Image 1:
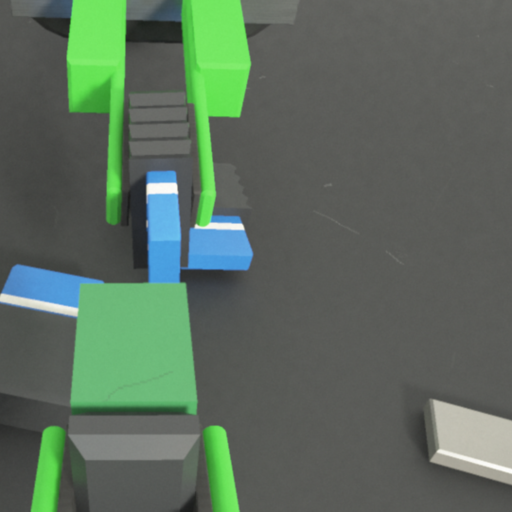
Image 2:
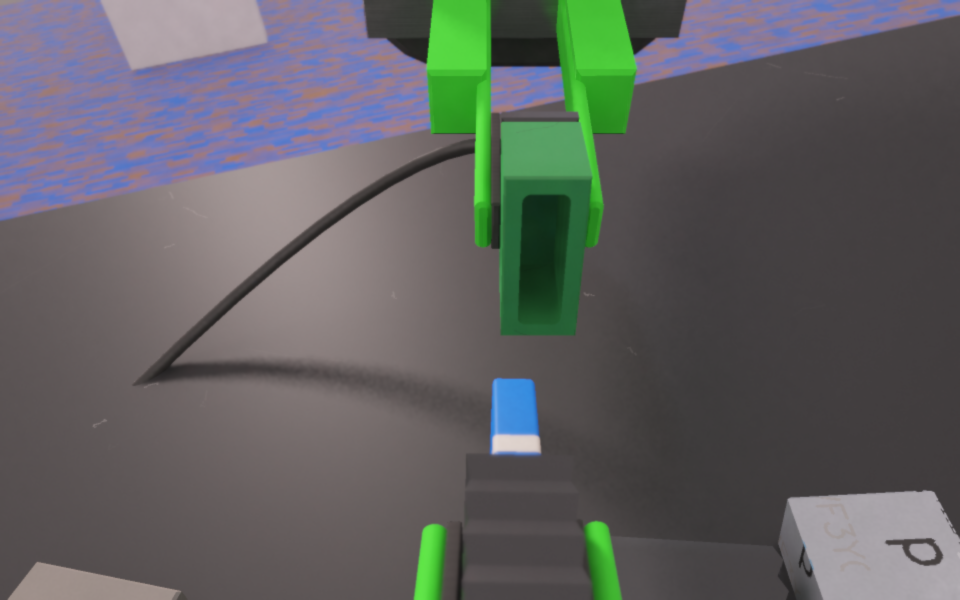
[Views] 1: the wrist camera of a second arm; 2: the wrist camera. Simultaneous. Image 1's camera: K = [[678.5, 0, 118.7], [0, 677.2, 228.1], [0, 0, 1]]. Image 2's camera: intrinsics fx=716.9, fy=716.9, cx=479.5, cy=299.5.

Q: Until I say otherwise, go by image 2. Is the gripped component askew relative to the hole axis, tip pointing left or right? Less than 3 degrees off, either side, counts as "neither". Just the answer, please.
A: neither
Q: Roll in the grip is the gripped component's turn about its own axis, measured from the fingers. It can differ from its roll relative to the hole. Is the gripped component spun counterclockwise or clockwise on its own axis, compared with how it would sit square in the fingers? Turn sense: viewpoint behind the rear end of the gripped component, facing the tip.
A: Clockwise
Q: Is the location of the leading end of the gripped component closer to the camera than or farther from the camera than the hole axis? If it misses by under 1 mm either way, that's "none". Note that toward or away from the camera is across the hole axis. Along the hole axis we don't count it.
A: Farther
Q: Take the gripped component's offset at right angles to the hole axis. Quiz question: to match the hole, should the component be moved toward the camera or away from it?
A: Toward it
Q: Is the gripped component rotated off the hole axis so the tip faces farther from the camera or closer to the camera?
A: Farther
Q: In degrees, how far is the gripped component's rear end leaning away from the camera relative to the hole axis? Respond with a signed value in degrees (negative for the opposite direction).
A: -7
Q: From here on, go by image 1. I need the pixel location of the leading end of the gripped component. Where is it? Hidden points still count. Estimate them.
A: [164, 284]
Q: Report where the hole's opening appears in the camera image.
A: [133, 365]
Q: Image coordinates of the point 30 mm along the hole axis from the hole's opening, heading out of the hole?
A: [132, 239]
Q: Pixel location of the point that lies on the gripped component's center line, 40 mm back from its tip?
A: [157, 156]
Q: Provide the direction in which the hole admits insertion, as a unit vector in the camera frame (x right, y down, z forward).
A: [-0.01, 0.62, -0.78]
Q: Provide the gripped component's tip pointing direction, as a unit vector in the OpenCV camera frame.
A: [-0.01, 0.71, -0.71]
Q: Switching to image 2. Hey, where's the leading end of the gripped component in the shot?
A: [509, 442]
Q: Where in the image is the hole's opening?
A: [542, 264]
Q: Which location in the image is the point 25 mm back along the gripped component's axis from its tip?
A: [515, 586]
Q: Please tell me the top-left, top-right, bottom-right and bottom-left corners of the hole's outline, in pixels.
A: [522, 194], [571, 194], [560, 324], [517, 324]
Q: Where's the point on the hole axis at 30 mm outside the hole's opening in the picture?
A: [555, 389]
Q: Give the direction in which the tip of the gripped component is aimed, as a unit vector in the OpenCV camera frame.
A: [0.01, -0.54, 0.84]
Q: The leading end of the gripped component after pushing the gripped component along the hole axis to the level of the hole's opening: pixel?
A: [505, 314]
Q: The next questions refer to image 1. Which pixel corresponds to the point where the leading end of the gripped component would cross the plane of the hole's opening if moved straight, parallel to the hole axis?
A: [172, 412]
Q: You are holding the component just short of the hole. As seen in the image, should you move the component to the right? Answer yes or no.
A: No
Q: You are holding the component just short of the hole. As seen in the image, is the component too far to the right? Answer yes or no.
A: Yes
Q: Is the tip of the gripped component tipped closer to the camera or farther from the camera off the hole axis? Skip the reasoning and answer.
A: Farther
